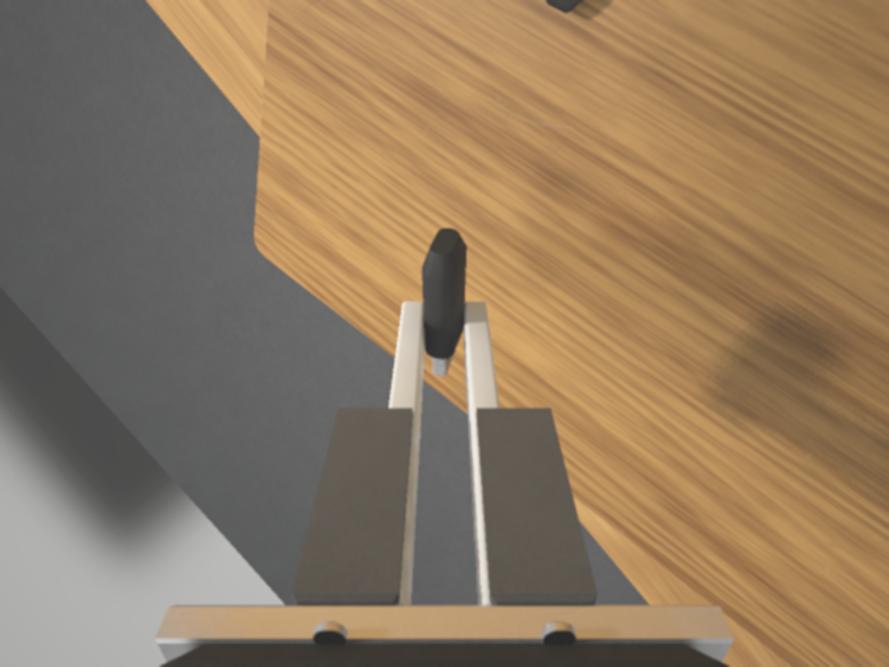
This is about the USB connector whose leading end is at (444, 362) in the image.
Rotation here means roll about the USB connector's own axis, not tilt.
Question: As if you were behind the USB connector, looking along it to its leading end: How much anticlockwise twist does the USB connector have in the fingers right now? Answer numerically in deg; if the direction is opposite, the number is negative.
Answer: -17.6
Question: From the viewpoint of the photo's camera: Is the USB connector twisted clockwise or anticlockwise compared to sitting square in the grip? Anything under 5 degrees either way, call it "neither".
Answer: Clockwise
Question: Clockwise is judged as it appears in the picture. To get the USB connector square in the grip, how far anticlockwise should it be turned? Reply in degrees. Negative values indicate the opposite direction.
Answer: 17.6
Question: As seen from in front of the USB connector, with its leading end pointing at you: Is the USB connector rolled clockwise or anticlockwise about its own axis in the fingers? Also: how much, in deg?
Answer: Anticlockwise, 17.6 degrees
